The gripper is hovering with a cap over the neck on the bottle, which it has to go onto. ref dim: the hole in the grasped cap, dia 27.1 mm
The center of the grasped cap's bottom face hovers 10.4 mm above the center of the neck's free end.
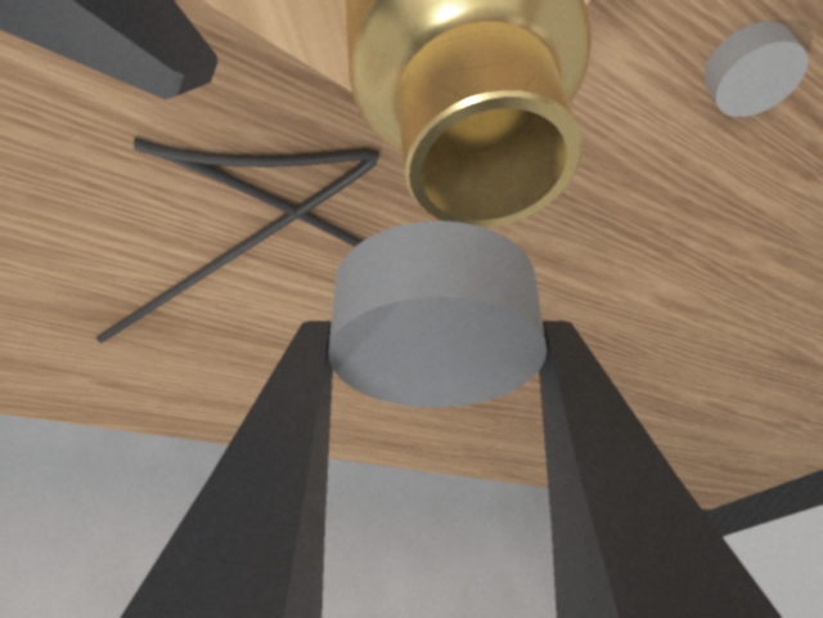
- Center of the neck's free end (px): (493, 169)
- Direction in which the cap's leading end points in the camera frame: [0.00, -0.82, 0.57]
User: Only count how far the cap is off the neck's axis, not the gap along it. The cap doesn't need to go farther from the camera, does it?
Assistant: No, it doesn't.
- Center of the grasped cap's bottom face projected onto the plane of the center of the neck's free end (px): (428, 238)
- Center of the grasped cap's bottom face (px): (435, 288)
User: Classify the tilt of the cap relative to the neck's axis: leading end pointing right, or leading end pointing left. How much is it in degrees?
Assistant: Right, 5°
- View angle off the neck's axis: 44°
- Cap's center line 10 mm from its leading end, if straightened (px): (442, 341)
